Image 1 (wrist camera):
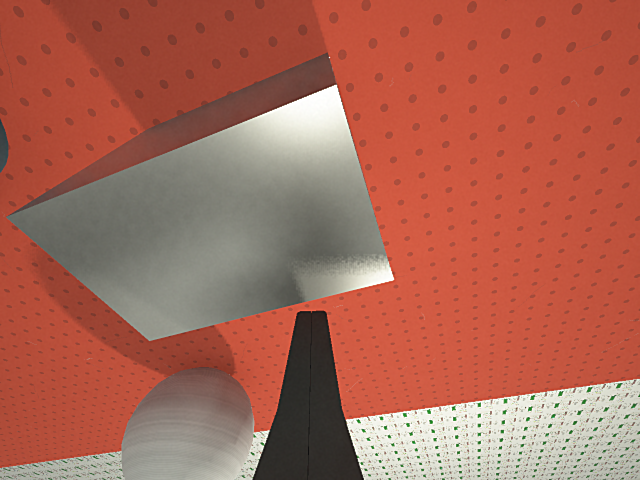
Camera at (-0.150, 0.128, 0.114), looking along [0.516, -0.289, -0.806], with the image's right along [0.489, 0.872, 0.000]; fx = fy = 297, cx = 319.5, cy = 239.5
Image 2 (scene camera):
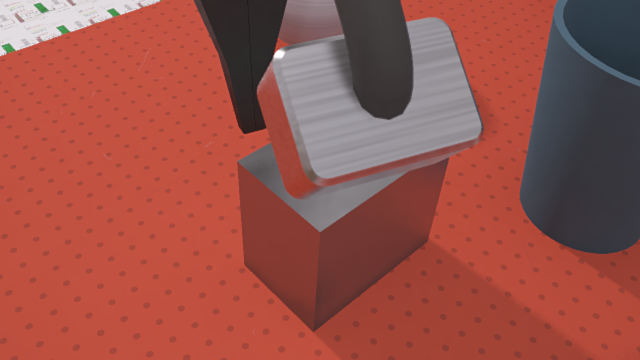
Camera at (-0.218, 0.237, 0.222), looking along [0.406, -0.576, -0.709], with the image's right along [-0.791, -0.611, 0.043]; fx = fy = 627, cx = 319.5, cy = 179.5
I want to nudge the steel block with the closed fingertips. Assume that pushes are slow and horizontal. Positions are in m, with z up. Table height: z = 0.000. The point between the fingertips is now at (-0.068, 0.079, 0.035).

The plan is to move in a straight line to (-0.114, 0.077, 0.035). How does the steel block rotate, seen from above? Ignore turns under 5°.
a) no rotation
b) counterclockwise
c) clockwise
c

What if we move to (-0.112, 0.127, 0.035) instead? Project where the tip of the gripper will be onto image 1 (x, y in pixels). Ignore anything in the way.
(383, 170)

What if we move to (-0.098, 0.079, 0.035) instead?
(269, 265)

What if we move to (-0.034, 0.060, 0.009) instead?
(315, 323)

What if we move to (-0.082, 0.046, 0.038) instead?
(224, 326)

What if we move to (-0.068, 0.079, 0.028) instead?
(312, 300)

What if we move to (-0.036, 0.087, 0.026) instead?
(360, 331)

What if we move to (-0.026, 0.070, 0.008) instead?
(338, 324)

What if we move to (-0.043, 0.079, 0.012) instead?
(337, 307)
